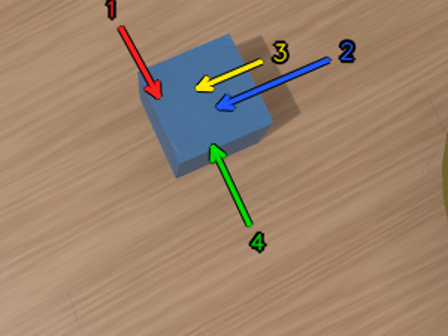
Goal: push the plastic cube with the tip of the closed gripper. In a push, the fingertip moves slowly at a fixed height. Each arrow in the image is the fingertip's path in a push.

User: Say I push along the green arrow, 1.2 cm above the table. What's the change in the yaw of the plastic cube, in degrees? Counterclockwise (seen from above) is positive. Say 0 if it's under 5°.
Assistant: 0
